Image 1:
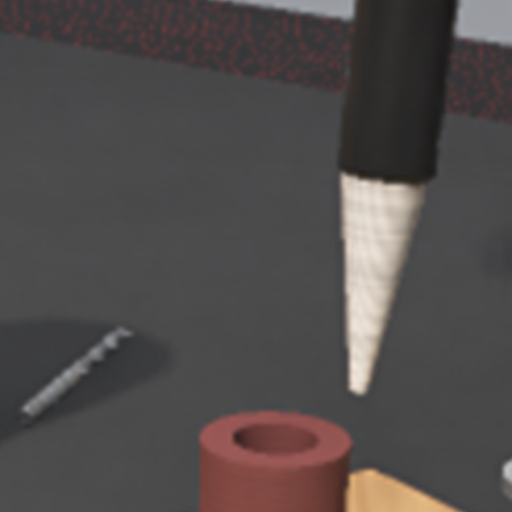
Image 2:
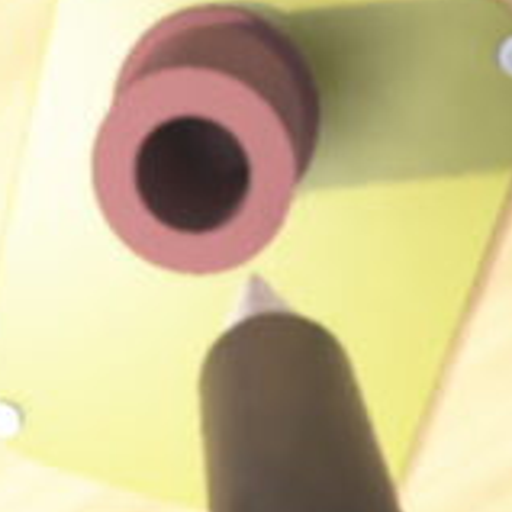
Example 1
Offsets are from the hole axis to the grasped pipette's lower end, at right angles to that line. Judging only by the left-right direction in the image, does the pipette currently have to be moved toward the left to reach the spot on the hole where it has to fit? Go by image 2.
Yes

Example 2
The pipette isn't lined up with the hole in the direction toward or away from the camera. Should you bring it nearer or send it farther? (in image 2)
Nearer

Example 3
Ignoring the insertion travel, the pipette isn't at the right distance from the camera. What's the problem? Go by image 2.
It's too far from the camera.

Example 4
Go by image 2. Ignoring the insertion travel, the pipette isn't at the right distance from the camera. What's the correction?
Bring it closer to the camera.

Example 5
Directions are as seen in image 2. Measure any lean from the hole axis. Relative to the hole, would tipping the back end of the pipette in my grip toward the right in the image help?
No

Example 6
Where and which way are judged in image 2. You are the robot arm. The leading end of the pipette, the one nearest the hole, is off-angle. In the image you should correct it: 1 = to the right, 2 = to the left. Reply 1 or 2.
1
